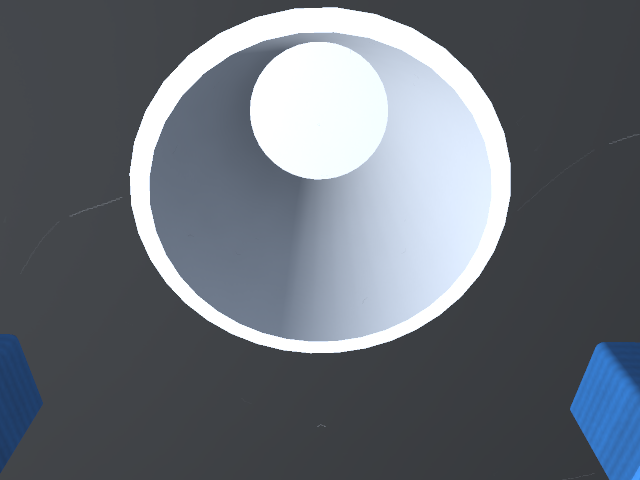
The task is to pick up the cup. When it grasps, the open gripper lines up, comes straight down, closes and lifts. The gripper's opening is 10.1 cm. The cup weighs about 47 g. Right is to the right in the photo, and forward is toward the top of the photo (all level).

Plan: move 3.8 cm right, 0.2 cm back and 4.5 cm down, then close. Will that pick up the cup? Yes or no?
No
